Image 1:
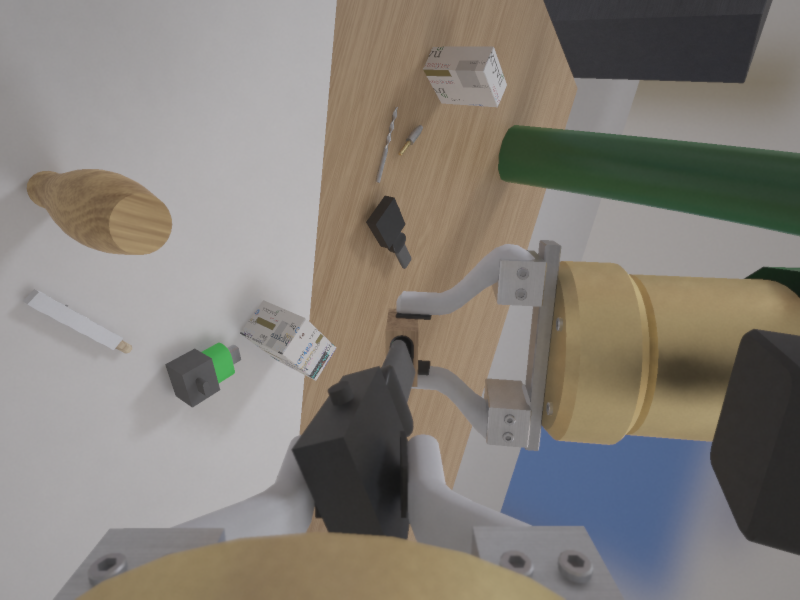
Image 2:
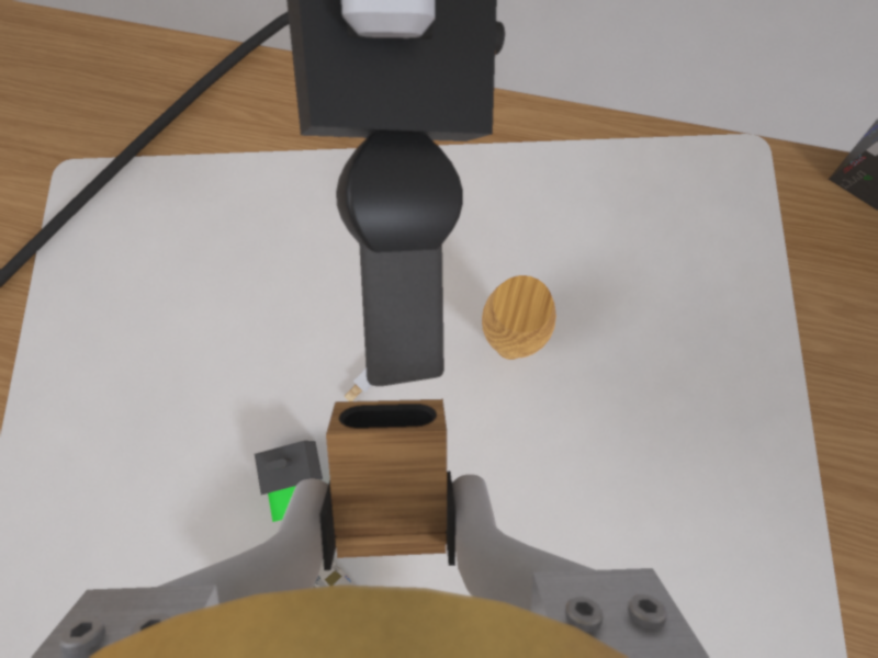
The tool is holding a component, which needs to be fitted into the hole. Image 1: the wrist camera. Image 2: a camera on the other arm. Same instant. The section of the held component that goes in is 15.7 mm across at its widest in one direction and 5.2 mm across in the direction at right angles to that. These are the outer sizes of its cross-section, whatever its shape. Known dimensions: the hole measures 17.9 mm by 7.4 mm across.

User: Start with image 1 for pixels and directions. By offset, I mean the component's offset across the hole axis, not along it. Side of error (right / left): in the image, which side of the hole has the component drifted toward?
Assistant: Right
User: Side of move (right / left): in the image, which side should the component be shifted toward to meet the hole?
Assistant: Left
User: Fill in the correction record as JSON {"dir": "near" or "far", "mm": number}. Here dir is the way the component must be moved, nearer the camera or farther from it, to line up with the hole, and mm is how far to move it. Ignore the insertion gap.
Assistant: {"dir": "far", "mm": 3.9}
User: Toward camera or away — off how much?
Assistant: 3.9 mm toward the camera.
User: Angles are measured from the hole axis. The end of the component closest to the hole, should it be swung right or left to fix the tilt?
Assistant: It should be swung left.
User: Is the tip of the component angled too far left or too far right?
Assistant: Too far right
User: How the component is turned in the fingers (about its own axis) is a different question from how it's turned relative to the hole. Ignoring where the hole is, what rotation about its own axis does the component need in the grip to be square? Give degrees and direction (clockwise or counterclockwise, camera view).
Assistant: 20° clockwise
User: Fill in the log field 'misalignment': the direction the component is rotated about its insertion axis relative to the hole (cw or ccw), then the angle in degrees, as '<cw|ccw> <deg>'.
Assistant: ccw 20
